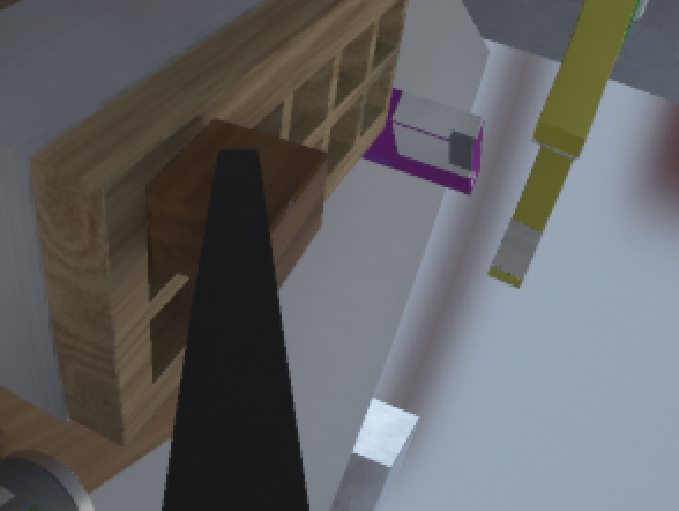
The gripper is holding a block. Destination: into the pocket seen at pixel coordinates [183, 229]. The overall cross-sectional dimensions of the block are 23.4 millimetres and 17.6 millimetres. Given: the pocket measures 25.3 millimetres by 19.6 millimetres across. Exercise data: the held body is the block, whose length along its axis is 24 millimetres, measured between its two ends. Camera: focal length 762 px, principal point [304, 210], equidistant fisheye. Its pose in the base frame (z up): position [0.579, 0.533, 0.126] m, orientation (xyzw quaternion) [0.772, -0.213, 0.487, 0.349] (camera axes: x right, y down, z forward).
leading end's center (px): [181, 188]
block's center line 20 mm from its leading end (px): [279, 222]
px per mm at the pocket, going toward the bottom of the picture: 5.1
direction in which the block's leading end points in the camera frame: [-0.91, -0.31, 0.28]
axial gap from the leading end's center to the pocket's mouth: 2 mm
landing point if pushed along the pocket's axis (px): [174, 185]
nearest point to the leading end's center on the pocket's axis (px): [190, 232]
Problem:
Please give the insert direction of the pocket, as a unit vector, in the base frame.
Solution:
[0.00, 0.00, -1.00]
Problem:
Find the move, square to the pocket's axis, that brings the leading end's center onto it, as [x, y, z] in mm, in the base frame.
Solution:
[0.6, -13.2, 0.0]
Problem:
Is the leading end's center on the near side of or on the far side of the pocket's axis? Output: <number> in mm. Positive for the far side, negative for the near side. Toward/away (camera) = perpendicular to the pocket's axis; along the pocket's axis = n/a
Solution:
-11
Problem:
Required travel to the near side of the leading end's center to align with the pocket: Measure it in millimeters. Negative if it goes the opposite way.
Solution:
-11
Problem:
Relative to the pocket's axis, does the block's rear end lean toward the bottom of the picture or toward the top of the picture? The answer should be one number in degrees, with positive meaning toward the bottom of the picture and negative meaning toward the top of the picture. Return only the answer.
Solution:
-2
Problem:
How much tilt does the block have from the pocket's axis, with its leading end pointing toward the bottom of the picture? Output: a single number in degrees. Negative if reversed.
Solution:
2
